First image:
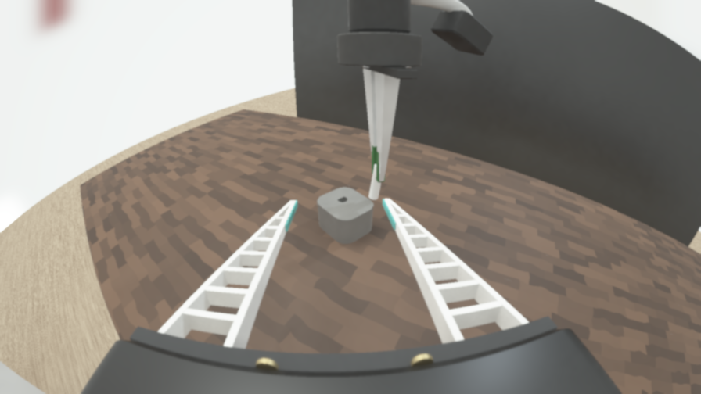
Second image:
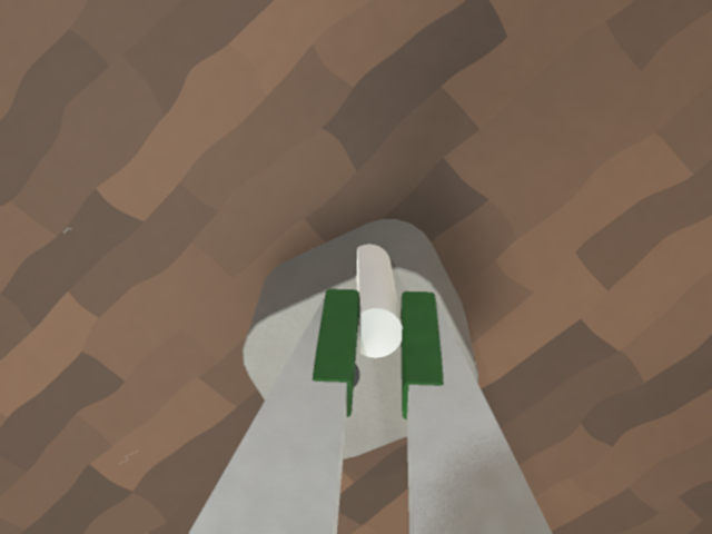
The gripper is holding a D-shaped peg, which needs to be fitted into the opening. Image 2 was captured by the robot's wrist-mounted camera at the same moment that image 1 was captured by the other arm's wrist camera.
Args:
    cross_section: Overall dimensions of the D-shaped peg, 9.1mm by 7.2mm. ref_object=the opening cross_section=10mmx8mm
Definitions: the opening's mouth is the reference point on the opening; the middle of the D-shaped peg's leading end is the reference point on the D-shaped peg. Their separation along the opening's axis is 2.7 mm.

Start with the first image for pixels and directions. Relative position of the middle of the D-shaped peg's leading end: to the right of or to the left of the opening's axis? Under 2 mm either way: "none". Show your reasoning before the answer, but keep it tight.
Leading end at (373, 197), opening at (342, 199)
Gap along the axis ≈ 2.7 mm
Pushed straight in, it lands at (373, 199)
Its miss has a component of 30.7 px to the right
Scale that way ≈ 1.01 px/mm
Offset = 30.7 / 1.01 = 30.4 mm
Final answer: Right

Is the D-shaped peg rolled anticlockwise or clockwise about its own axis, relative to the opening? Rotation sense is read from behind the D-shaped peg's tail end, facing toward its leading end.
Clockwise

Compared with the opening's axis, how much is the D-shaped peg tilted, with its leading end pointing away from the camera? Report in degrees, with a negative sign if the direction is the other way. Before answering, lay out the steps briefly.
If it were straight, the D-shaped peg would be seen about 56° from end-on
It's seen about 56° from end-on
Its tail end leans 56 - 56 = 0°
Final answer: 0

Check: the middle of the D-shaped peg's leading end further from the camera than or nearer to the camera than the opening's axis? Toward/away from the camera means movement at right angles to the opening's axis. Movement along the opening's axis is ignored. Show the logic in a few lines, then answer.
The first image: leading end at (373, 197), opening at (342, 199)
The second image: leading end at (369, 264), opening at (338, 374)
Let g be the gap along the axis, d the offset away from the first image's camera, and s the offset to the right in the first image
s ≈ 30.4 mm
In the first image it looks 2.0 mm out along the axis: 0.82 g + 0.56 d - 0.04 s = 2.0
In the second image it looks 4.4 mm across the axis (right is positive): -0.98 d + 0.2 s = 4.4
Solving: g = 2.8 mm, d = 1.7 mm
Final answer: Further

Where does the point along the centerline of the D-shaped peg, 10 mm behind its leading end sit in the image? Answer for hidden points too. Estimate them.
(375, 188)

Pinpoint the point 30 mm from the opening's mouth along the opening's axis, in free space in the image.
(342, 172)

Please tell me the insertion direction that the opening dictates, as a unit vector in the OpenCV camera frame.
[-0.01, 0.83, 0.56]

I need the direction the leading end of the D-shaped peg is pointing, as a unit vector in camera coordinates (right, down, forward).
[-0.11, 0.81, 0.57]

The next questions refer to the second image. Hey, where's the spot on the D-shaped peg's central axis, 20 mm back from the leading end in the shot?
(372, 299)

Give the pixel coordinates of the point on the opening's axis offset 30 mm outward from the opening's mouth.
(331, 457)

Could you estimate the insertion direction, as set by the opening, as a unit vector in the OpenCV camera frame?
[0.03, -0.42, 0.91]

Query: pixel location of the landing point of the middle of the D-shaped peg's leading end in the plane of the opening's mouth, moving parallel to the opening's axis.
(369, 259)
